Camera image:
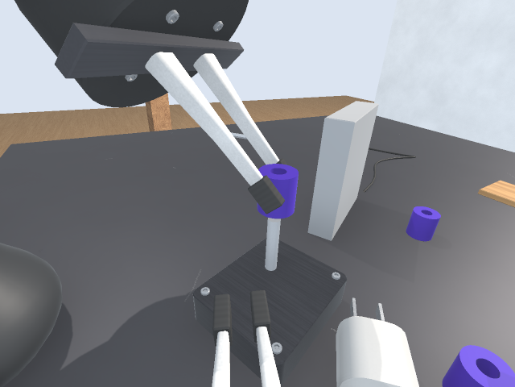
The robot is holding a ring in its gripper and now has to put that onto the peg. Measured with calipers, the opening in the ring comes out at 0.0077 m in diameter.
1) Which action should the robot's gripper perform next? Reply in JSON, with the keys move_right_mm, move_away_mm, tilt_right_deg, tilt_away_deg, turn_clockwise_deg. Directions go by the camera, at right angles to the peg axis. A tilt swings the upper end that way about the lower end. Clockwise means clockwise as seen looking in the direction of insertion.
{"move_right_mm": -0.3, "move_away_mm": 0.0, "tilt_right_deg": 0, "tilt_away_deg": 0, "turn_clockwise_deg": 0}
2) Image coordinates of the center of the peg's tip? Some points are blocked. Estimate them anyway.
(274, 218)
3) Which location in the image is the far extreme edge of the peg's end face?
(274, 215)
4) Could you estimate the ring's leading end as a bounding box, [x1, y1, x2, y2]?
[257, 199, 294, 219]
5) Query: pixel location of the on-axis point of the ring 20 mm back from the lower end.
(278, 172)
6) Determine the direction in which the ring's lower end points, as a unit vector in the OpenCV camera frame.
[-0.03, 0.88, 0.47]
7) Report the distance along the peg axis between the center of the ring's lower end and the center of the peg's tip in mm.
5.8 mm
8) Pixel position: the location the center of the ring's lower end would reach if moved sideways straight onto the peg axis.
(275, 208)
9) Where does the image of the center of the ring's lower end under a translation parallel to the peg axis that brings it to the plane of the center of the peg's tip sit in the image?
(274, 218)
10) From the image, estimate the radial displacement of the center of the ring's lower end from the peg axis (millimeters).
0.3 mm
